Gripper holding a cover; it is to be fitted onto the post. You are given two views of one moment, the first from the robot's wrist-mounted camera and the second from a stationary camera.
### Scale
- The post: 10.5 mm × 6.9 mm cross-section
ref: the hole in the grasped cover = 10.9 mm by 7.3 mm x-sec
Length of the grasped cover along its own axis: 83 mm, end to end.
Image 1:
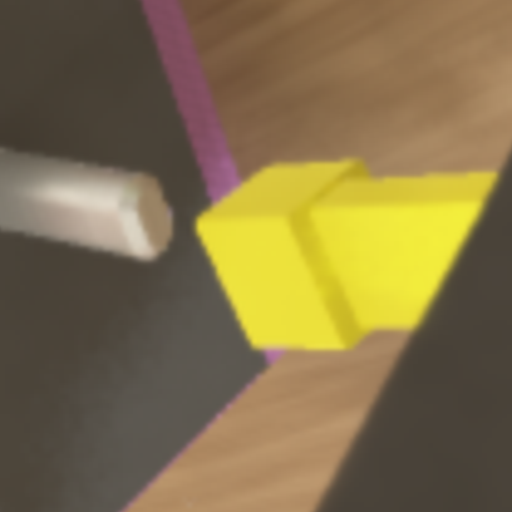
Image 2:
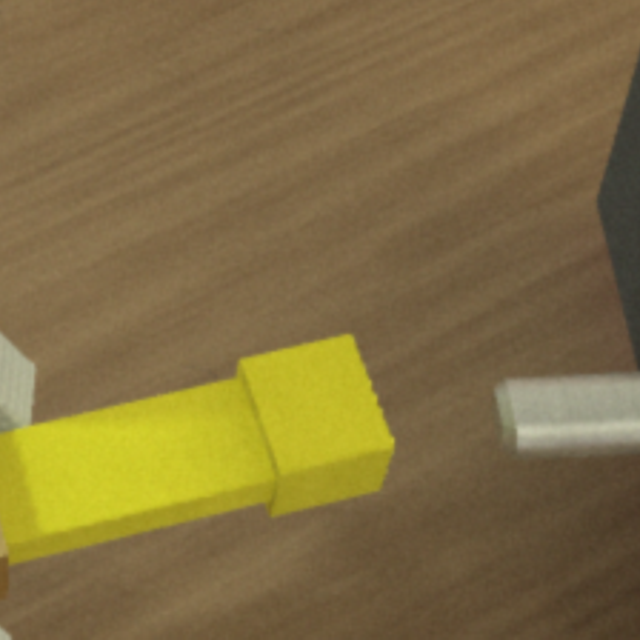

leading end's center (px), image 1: [261, 255]
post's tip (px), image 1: [154, 218]
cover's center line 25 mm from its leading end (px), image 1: [424, 252]
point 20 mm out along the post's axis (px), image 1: [283, 244]
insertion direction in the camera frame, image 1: [-0.83, -0.11, 0.55]
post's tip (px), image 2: [497, 419]
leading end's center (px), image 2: [366, 411]
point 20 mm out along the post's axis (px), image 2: [340, 427]
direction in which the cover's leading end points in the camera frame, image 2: [0.96, -0.18, 0.20]
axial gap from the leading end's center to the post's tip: 16.5 mm
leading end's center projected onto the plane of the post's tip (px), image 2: [495, 405]
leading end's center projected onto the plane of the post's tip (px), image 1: [156, 233]

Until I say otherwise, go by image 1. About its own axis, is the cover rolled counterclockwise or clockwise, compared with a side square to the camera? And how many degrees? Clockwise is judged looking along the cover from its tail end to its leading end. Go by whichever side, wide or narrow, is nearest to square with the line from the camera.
counterclockwise, 31 degrees

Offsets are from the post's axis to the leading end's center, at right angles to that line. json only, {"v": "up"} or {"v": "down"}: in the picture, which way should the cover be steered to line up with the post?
{"v": "up"}

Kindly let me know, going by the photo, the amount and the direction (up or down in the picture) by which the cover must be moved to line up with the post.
Up, 1.7 mm

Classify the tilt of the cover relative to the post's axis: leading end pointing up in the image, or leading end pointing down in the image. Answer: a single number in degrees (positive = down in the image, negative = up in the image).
8

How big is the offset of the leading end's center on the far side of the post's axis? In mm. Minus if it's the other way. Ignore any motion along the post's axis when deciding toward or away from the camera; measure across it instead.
0.8

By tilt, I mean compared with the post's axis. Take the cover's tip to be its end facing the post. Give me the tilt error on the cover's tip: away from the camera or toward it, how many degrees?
Away from the camera, 9°

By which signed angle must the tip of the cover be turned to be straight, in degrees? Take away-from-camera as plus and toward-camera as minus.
-9°

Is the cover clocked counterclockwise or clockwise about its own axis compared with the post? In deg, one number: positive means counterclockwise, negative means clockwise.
-3
